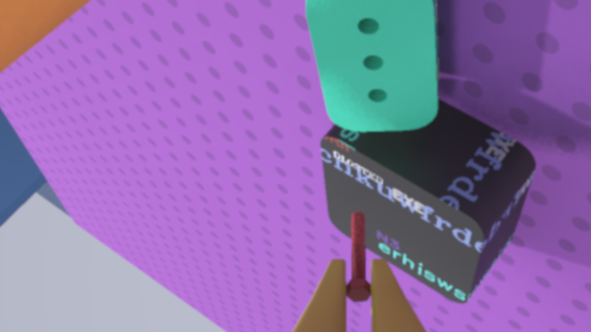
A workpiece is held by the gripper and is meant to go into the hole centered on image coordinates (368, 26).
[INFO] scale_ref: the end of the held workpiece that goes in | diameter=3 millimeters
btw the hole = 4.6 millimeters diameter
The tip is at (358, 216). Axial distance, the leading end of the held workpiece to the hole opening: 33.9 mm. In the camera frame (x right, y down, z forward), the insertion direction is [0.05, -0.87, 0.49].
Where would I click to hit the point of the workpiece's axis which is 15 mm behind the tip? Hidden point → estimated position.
(358, 268)

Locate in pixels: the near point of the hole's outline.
(368, 17)

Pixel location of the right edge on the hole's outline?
(379, 26)

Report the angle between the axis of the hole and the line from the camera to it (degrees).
43

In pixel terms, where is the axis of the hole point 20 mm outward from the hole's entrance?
(363, 98)

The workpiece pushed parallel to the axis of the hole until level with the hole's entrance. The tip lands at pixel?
(365, 94)

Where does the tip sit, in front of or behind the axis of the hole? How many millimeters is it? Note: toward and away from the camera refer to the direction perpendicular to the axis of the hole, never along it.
20.9 mm behind

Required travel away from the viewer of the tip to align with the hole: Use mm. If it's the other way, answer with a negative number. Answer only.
-20.9

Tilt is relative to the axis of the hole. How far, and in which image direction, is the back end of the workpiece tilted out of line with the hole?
3° to the right

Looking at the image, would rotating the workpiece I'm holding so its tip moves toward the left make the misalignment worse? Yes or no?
Yes

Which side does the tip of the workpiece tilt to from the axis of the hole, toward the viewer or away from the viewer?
away

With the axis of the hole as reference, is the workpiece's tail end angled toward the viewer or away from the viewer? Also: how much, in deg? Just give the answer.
13° toward

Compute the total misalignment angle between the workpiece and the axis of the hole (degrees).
13
